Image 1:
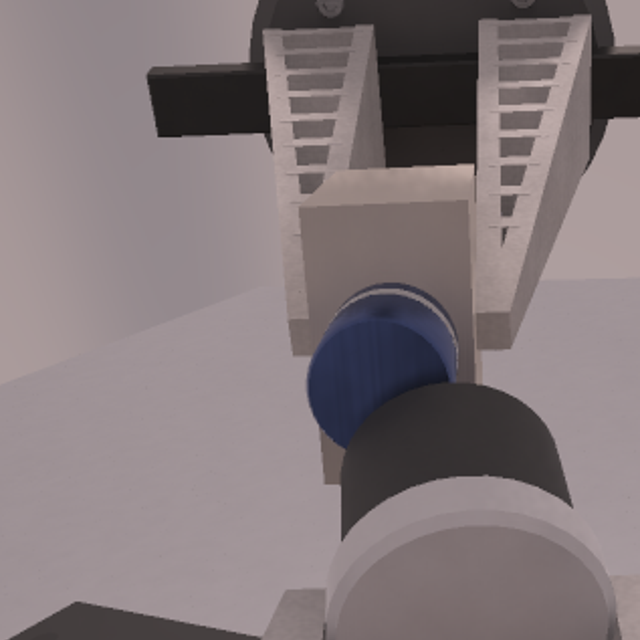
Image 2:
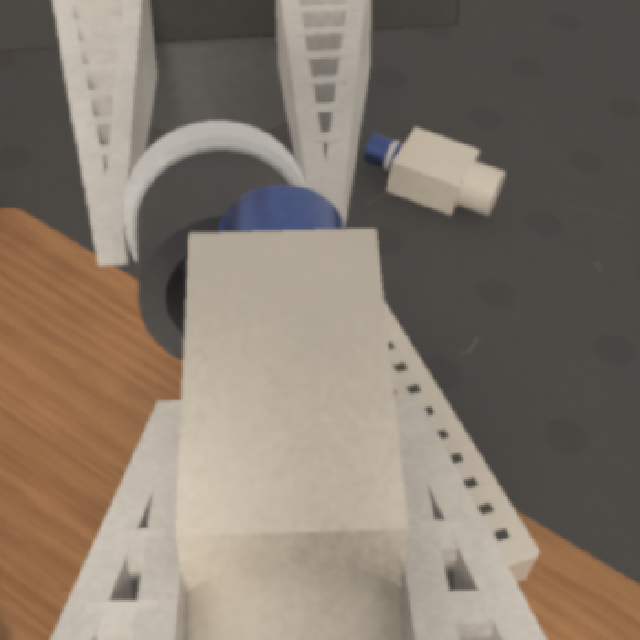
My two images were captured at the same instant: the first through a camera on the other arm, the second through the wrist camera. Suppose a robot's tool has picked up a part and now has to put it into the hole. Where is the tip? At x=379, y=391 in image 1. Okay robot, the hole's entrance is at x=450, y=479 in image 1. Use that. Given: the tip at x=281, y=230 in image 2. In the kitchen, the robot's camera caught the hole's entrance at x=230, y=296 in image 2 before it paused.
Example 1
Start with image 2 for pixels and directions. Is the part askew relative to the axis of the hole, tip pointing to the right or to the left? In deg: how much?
7.5° right
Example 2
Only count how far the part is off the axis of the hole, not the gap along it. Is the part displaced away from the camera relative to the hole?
No
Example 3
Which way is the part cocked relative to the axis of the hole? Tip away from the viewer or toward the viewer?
toward
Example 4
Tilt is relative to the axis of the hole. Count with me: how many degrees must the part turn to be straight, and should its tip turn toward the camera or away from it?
13.2 degrees, away from the camera.
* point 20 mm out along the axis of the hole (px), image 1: x=437, y=384
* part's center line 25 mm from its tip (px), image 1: x=398, y=332
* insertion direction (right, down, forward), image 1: [0.08, 0.61, -0.79]
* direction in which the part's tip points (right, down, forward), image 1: [-0.03, 0.41, -0.91]
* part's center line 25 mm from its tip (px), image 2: x=286, y=395
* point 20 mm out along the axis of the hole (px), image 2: x=245, y=393
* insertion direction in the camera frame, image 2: [-0.11, -0.58, 0.80]
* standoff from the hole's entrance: 2.0 mm
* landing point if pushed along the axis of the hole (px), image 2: x=279, y=221
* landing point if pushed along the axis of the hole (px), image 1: x=380, y=401
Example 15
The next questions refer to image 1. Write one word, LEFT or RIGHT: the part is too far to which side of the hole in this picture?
LEFT
